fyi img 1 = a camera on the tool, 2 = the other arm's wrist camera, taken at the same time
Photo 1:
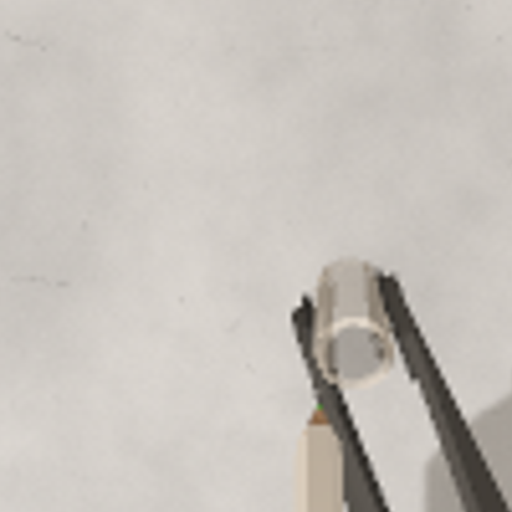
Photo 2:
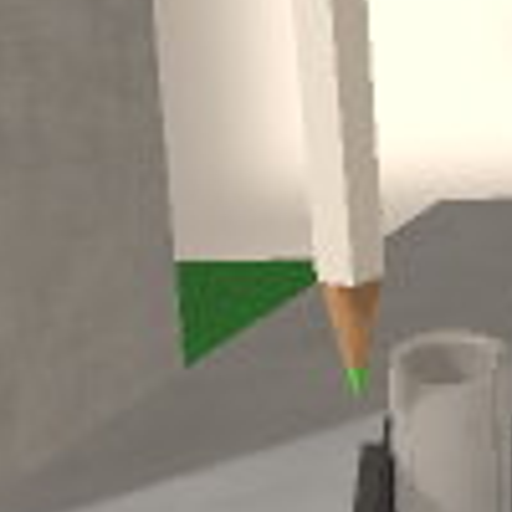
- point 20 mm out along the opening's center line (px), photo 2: (446, 186)
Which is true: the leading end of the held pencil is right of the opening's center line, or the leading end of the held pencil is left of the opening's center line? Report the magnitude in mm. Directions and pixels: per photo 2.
left, 9.9 mm
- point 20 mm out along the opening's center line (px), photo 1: (358, 398)
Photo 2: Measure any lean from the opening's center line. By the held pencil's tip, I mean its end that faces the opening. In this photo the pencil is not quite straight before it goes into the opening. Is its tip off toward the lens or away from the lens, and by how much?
Away from the lens, 2°
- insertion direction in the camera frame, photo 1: [0.00, -0.44, 0.90]
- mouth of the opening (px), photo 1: (354, 353)
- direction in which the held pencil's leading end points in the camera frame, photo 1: [0.00, -0.47, 0.88]
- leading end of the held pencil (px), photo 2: (359, 392)
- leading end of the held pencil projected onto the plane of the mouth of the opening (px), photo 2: (359, 393)
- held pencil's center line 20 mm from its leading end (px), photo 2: (345, 215)
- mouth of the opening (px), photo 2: (451, 358)
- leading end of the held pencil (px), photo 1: (318, 407)
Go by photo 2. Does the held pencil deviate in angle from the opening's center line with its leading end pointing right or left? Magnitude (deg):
right, 1°
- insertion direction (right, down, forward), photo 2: [0.02, 0.94, 0.35]
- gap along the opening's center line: 0.2 mm
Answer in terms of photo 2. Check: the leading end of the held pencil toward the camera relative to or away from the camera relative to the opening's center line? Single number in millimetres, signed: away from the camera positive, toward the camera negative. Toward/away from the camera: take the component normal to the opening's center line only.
-6.8
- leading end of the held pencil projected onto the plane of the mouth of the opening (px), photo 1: (318, 406)
